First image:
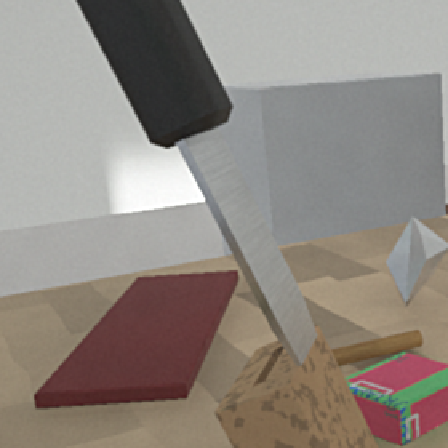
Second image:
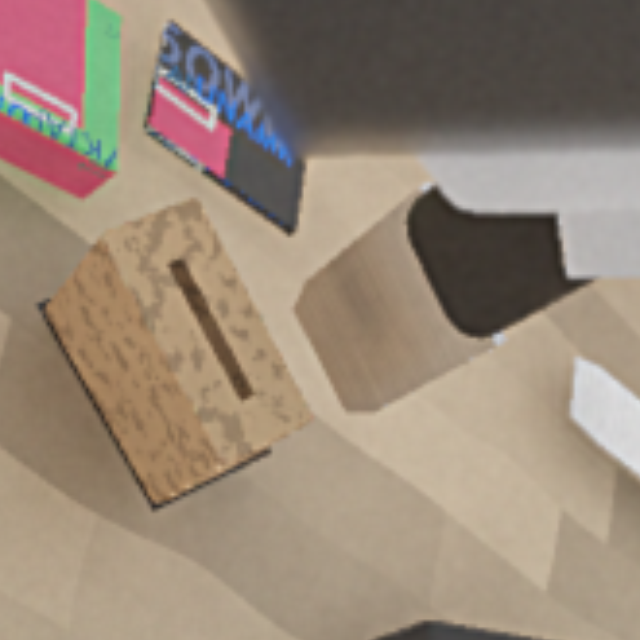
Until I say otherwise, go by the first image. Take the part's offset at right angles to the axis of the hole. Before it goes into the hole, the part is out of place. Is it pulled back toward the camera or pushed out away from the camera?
Pulled back

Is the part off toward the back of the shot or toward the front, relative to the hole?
Toward the front

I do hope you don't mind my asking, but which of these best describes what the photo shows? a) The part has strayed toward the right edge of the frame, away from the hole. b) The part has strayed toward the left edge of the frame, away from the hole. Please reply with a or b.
a

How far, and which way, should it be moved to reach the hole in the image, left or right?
7.6 mm left

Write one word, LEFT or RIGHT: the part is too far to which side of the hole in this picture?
RIGHT
